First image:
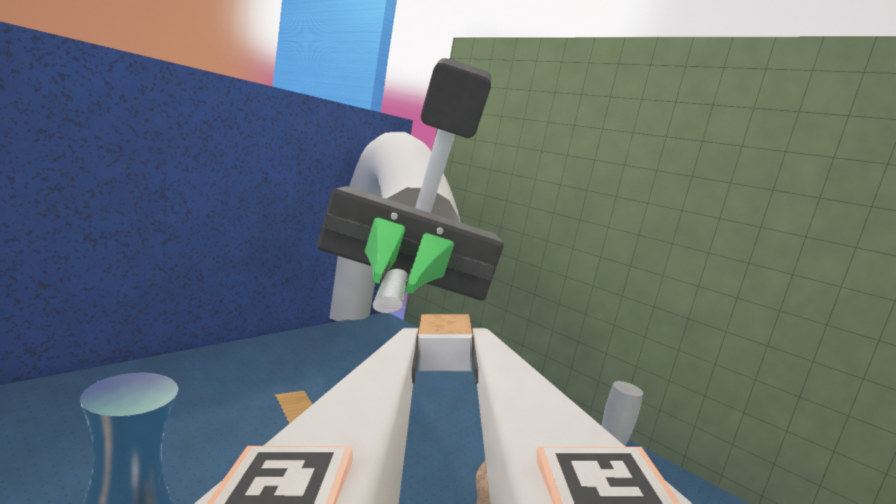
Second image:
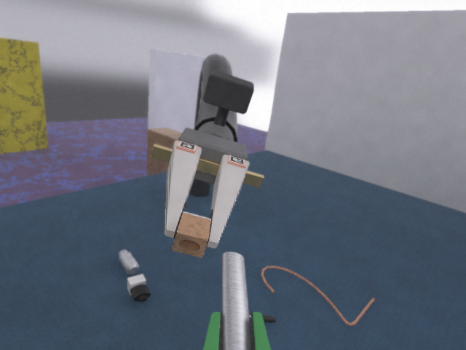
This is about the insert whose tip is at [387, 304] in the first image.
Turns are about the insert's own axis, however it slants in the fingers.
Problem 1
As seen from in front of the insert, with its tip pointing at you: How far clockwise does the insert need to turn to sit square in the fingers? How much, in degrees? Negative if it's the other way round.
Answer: 19.5
